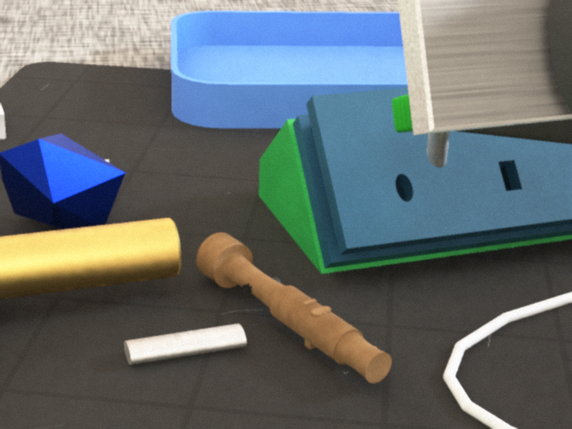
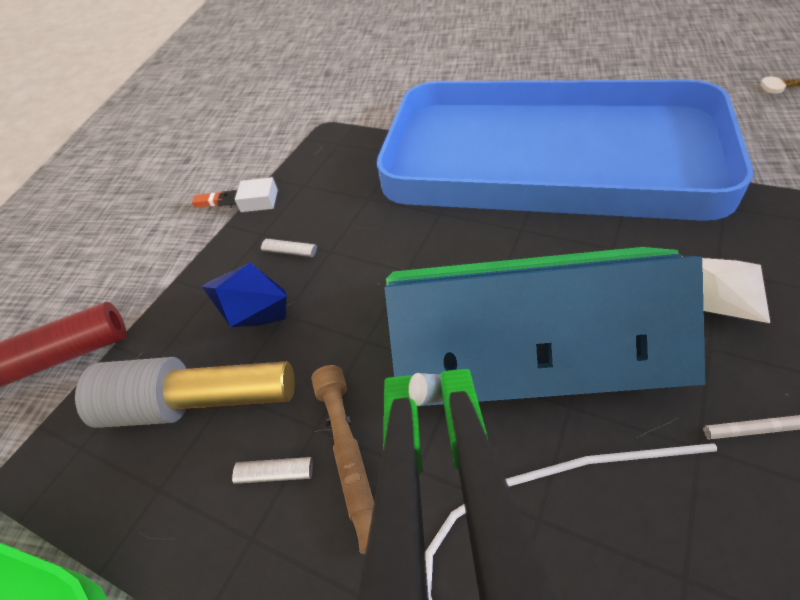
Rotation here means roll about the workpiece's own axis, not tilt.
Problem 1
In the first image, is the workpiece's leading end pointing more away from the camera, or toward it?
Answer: away

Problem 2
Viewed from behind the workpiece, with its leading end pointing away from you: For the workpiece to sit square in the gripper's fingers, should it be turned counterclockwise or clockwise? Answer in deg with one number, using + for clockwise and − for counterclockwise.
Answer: -8
